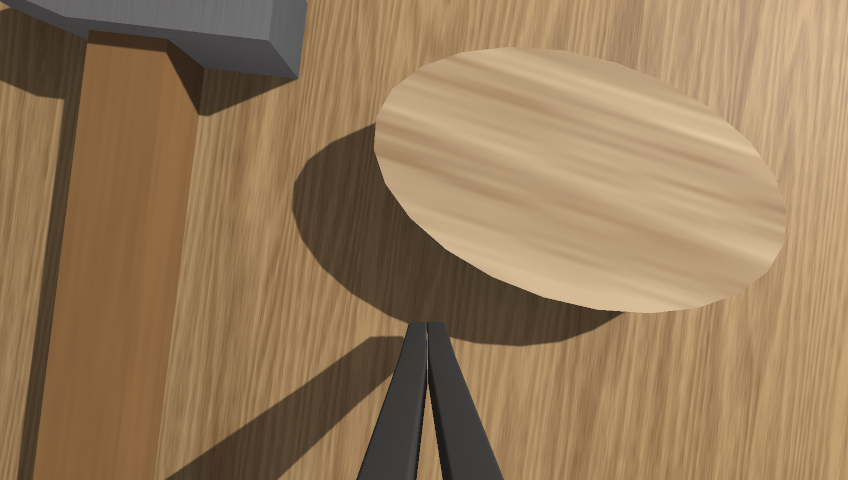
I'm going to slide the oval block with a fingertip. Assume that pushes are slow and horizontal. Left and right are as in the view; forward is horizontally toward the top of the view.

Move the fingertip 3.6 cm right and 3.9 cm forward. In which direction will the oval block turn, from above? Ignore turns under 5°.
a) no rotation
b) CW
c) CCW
a

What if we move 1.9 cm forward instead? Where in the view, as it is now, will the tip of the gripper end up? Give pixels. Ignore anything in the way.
[426, 278]

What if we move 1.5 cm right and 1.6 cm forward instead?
[471, 285]

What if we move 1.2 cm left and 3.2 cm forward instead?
[391, 239]
